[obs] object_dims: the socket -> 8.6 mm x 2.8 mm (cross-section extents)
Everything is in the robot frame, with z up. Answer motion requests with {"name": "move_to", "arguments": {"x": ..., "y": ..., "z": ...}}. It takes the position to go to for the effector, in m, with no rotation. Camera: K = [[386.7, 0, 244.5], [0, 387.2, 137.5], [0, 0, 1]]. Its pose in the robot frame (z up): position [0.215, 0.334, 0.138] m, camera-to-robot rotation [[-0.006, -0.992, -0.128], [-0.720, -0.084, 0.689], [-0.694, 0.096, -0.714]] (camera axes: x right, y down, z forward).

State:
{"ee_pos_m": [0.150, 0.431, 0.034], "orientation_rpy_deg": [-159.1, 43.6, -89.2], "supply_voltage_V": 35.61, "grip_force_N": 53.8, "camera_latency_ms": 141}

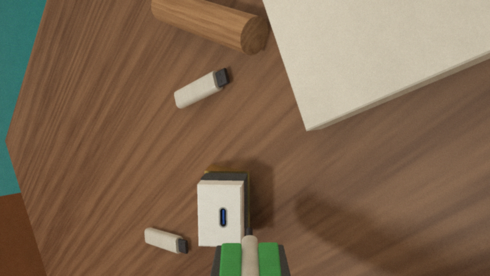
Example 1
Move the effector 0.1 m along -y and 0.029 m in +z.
{"name": "move_to", "arguments": {"x": 0.150, "y": 0.331, "z": 0.063}}

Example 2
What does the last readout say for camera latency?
141 ms
